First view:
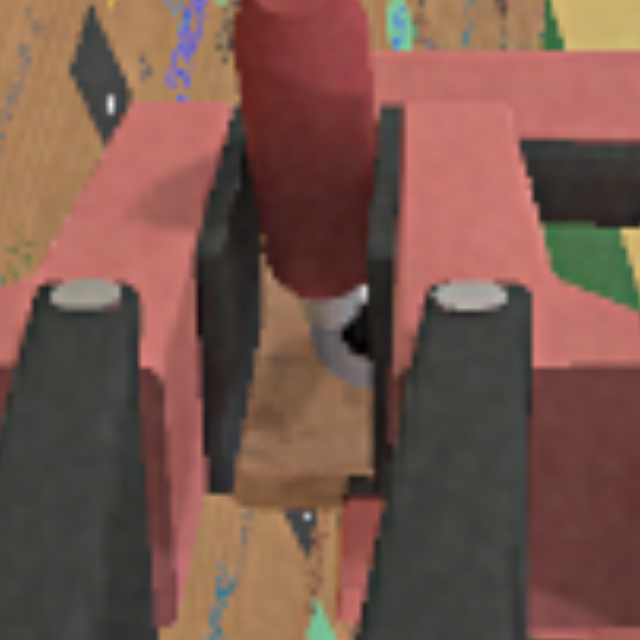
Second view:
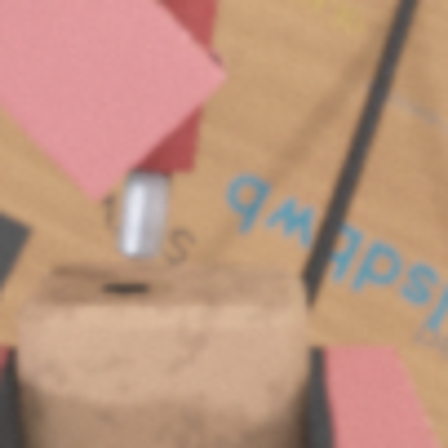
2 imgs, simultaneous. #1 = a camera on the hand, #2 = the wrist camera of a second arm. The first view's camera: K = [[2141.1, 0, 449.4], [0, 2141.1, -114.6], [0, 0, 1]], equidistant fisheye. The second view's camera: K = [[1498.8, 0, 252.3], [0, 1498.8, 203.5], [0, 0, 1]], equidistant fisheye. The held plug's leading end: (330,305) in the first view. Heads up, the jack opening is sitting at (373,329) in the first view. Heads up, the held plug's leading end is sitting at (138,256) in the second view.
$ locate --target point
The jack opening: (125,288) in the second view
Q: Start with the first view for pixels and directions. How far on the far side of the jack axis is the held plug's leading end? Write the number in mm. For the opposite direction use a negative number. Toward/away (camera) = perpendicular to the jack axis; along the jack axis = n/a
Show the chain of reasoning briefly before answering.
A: The first view: tip at (330,305), jack at (373,329)
The second view: tip at (138,256), jack at (125,288)
Let g be the gap along the axis, d the offset away from the first view's camera, and s the offset to the right in the first view
s ≈ -3.6 mm
In the first view it looks 2.6 mm out along the axis: 0.31 g + 0.95 d + 0.03 s = 2.6
In the second view it looks 3.8 mm out along the axis: 0.98 g + 0.02 d - 0.22 s = 3.8
Solving: g = 3.0 mm, d = 1.9 mm
Answer: 1.9
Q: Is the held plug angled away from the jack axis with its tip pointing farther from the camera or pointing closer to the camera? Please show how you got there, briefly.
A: Tip at (330,305)
30 mm back along its center line: (311,133)
If it were straight, that would be at (310,183)
The difference has a component of 51.7 px farther from the camera
At about 11.83 px/mm, that's 51.7 / 11.83 = 4.4 mm
Its rear end leans asin(4.4 / 30) = 8° that way, so its tip points closer to the camera
Answer: closer
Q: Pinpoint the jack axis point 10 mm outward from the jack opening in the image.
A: (369,294)
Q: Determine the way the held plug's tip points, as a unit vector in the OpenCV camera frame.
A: [0.00, 0.62, 0.79]
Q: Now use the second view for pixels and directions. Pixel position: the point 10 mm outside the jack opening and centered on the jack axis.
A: (124,203)
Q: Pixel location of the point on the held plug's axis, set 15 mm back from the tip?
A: (155,131)
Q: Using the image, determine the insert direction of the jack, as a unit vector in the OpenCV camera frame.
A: [0.00, 0.99, 0.16]
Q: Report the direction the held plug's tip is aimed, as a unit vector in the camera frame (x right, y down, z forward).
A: [-0.15, 0.98, 0.15]
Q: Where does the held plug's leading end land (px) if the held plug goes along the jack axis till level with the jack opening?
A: (138,281)
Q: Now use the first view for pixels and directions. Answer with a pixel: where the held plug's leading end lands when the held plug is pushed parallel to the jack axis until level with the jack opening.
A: (331,315)
